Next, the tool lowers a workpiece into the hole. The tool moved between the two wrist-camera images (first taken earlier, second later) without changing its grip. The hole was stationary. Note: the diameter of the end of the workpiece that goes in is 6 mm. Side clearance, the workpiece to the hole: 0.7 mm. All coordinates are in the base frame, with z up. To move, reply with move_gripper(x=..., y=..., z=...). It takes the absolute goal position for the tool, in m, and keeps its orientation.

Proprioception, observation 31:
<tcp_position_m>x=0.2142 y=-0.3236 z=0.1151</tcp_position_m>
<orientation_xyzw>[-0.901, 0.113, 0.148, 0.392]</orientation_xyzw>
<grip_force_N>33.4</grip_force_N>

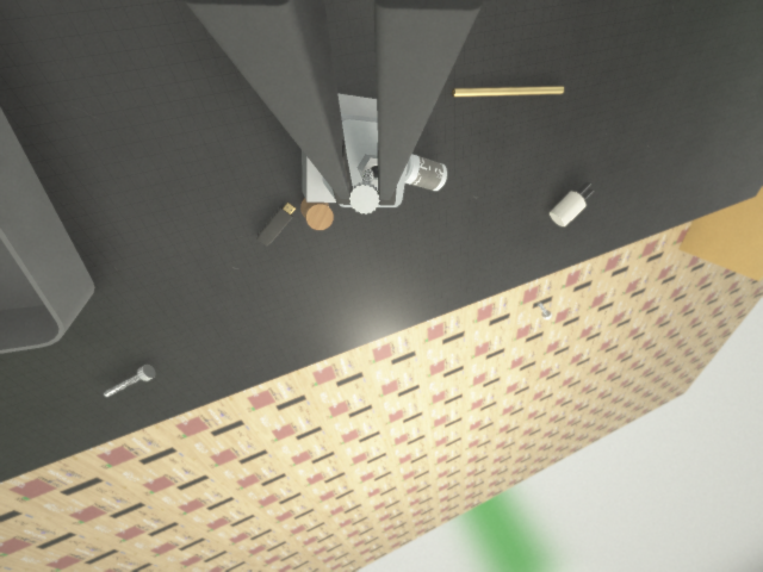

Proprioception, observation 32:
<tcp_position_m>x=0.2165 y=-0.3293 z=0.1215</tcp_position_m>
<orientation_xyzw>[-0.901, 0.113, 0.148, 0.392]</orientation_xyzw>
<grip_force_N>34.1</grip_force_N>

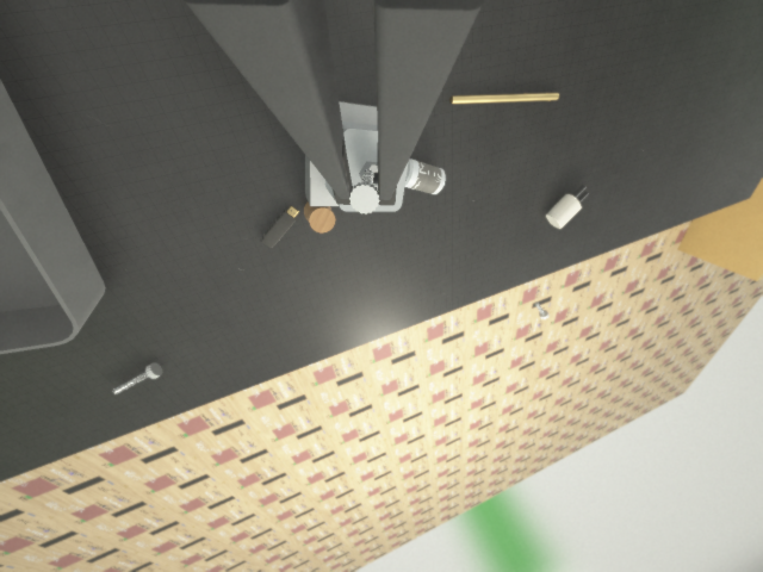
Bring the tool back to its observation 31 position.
move_gripper(x=0.2142, y=-0.3236, z=0.1151)
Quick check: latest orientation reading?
[-0.901, 0.113, 0.148, 0.392]
